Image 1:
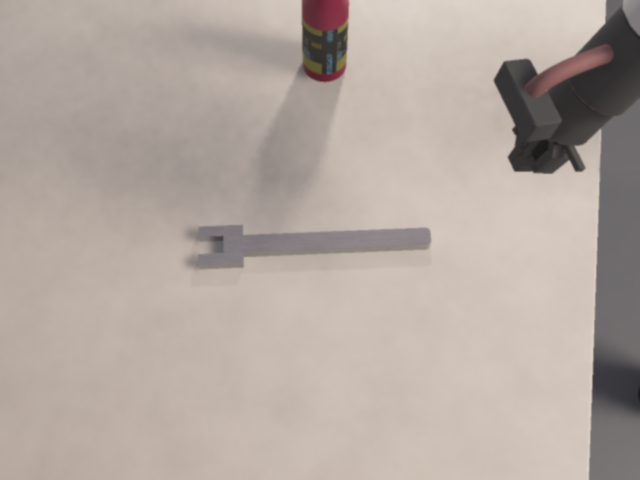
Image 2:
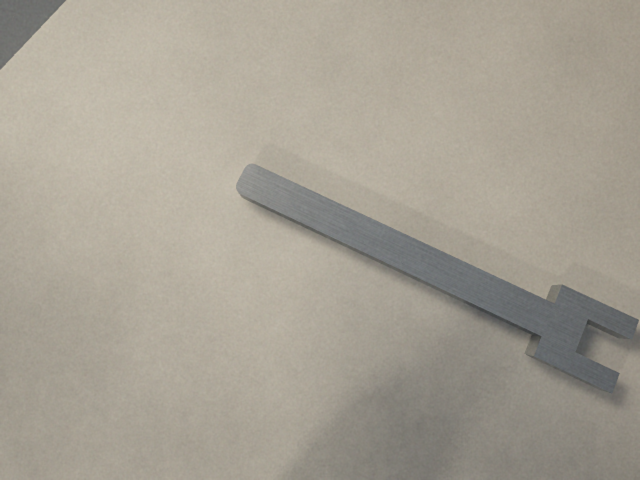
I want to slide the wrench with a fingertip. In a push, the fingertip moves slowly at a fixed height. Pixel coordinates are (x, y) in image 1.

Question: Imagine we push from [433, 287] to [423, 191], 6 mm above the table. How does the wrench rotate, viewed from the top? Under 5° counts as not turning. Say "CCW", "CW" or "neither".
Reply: CCW
